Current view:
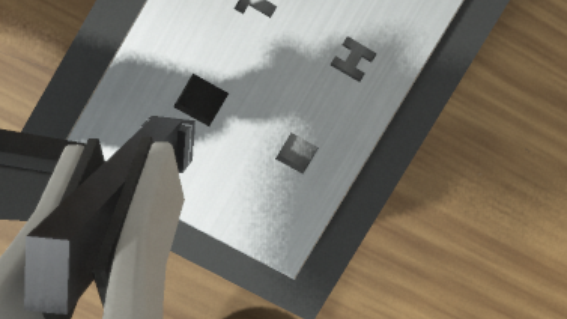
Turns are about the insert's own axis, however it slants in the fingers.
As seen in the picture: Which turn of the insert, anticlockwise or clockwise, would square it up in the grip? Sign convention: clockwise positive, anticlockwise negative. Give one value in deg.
-9
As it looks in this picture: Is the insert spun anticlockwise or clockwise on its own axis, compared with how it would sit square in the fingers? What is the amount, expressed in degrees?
9 degrees clockwise
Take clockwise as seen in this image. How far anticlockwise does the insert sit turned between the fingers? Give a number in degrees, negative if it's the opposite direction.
-9
